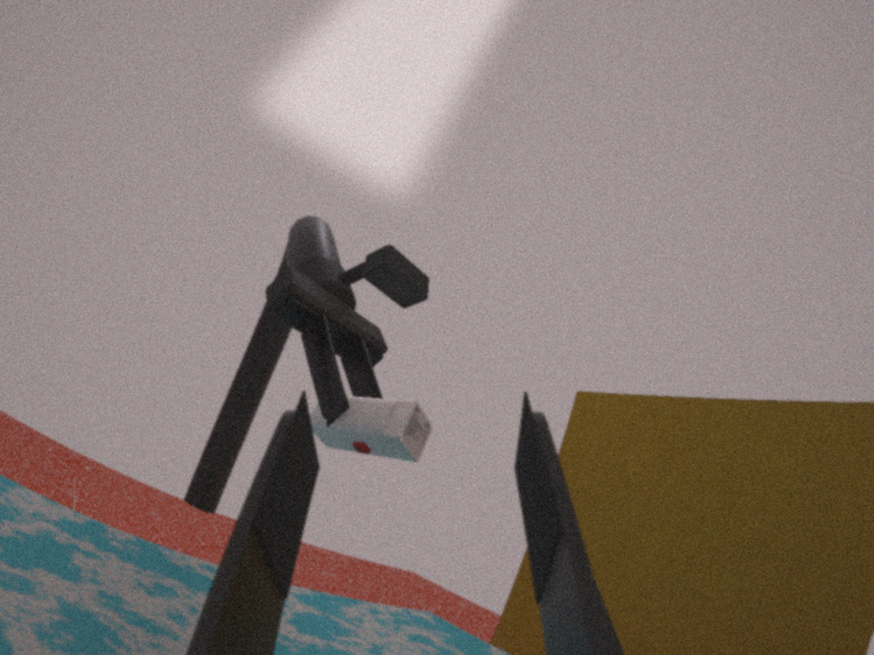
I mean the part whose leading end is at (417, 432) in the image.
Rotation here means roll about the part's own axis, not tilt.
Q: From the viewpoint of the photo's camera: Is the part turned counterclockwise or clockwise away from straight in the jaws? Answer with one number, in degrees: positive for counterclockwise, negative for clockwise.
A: -17
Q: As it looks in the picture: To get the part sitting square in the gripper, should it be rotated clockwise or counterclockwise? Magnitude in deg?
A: Counterclockwise, 17 degrees
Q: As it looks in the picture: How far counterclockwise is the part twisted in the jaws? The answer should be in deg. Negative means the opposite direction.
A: -17
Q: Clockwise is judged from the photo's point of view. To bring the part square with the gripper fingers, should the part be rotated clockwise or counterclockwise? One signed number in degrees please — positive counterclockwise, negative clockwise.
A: 17
